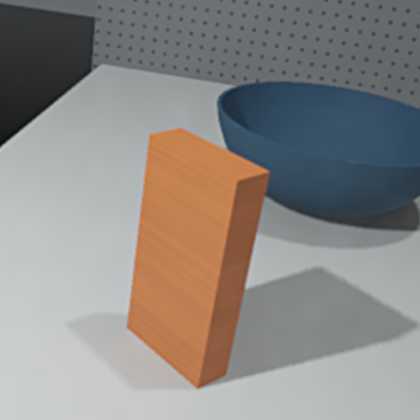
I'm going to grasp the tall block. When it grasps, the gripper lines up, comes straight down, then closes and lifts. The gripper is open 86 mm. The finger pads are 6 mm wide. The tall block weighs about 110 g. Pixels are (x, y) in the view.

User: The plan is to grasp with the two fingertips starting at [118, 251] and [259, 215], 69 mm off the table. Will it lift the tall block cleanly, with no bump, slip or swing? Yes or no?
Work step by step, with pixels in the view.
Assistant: Way in: clear.
The fingers overlap it by 42 mm from their tips.
Width at the pads: 20 mm
Once gripped, the pads press on it head-on.
Weight: about 110 g
Center of mass: [189, 259], 2 mm horizontally from the middle of where it's gripped
The pads can hold that.
Answer: Yes
